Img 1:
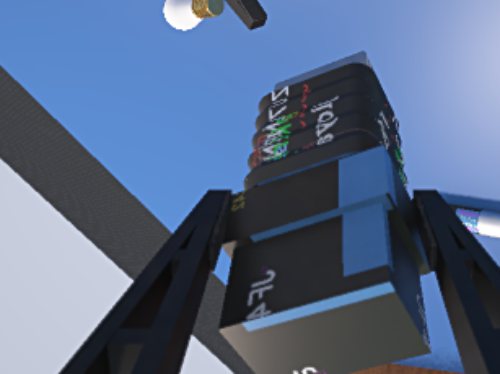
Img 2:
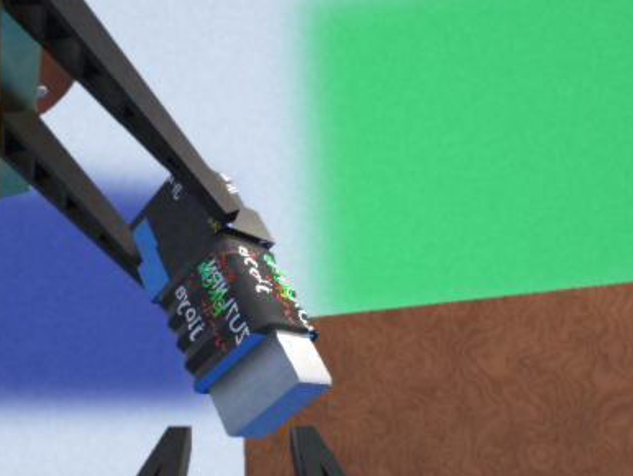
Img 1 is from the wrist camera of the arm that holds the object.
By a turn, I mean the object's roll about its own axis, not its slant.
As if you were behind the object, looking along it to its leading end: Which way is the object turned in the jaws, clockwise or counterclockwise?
counterclockwise
